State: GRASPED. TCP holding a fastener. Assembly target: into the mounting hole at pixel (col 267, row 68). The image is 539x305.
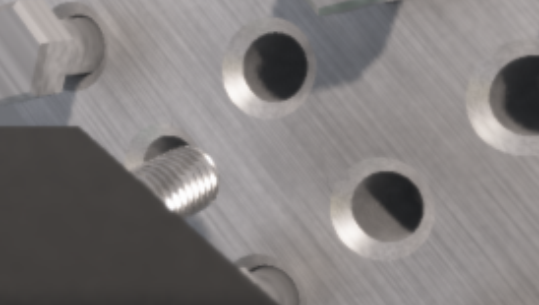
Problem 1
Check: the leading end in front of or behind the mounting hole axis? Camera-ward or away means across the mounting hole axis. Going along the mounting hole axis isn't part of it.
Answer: Behind
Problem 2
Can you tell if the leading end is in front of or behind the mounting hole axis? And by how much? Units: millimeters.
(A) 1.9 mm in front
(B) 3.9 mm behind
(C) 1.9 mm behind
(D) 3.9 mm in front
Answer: B
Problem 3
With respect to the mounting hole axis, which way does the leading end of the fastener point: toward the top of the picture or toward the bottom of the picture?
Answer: Up
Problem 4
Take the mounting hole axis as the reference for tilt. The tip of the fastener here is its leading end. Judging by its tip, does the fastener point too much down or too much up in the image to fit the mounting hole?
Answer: up
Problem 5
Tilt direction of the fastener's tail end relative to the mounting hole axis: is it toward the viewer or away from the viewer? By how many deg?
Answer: 3 degrees away
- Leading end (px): (191, 177)
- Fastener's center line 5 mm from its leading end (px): (167, 190)
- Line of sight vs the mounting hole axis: 26 degrees
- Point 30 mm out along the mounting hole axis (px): (134, 92)
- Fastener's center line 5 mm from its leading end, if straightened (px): (168, 184)
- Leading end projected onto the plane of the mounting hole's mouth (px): (257, 157)
